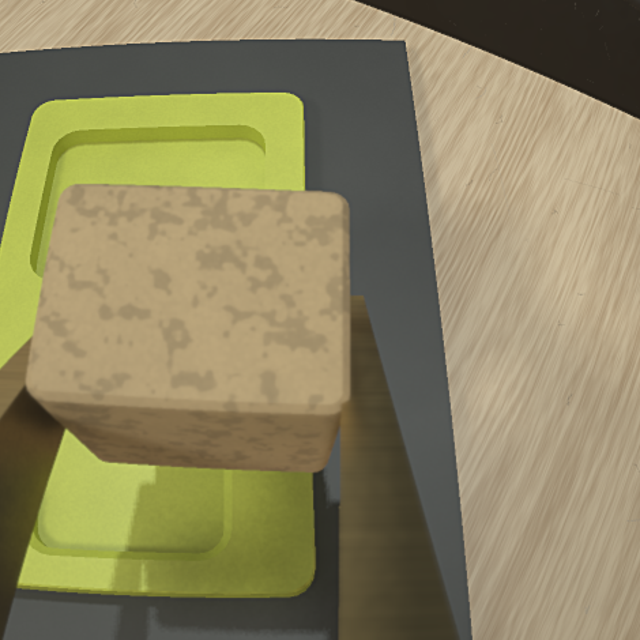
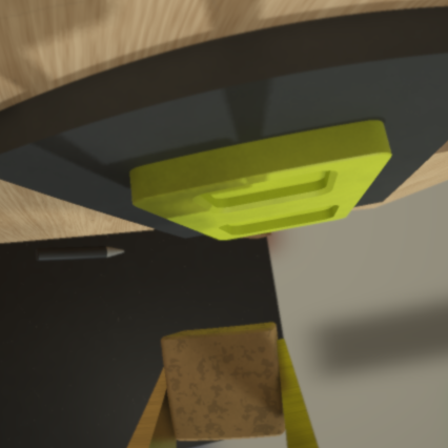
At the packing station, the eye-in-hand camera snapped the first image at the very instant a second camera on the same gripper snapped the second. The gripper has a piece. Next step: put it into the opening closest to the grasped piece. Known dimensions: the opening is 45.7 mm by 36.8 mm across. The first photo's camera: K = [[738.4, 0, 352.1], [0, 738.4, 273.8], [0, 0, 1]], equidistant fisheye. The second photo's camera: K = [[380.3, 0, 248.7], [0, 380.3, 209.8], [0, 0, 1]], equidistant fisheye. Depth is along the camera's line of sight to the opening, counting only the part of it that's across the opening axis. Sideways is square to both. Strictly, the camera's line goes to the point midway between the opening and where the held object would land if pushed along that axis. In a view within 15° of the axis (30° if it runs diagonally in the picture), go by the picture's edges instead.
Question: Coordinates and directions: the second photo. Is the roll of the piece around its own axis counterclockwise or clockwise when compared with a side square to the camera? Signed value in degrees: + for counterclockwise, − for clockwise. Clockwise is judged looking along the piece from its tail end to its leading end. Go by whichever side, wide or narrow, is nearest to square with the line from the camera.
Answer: 11

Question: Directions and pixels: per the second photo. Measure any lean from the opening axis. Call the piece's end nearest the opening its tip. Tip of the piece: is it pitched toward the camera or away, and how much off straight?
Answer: Away, 3°

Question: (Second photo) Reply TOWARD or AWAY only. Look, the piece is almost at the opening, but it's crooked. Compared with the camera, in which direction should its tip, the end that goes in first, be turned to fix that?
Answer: TOWARD

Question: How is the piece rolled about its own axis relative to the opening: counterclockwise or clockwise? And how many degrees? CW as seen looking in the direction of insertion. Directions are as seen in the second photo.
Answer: clockwise, 2°

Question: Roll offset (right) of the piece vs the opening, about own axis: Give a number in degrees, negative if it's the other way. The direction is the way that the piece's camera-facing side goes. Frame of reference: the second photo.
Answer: 2

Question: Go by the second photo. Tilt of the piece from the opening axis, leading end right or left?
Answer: right

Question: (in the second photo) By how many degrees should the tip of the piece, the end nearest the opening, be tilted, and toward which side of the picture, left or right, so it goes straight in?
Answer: 2° to the left

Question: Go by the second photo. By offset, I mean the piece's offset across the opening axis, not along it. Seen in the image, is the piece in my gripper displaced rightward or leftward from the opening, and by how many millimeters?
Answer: Leftward, 24.9 mm

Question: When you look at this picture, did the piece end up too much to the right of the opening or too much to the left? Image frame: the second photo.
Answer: left

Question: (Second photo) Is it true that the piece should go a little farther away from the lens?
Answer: No

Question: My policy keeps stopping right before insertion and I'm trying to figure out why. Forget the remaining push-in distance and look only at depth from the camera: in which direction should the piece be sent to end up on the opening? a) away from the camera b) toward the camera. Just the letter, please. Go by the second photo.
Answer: b
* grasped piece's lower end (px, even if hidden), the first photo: [213, 382]
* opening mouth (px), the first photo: [125, 472]
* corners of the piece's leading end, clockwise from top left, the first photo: [116, 301], [323, 309], [322, 467], [99, 457]
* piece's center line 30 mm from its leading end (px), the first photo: [197, 314]
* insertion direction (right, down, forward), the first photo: [-0.06, 0.49, 0.87]
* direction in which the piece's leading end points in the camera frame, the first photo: [-0.10, 0.44, 0.89]
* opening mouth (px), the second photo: [268, 194]
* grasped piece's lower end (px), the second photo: [221, 329]
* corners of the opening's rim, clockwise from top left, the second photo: [194, 196], [333, 170], [326, 193], [218, 213]
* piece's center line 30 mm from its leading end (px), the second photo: [231, 405]
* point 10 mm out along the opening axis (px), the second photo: [272, 221]
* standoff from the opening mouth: 46.4 mm
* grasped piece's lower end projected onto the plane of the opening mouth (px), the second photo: [203, 209]
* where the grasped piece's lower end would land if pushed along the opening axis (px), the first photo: [236, 454]
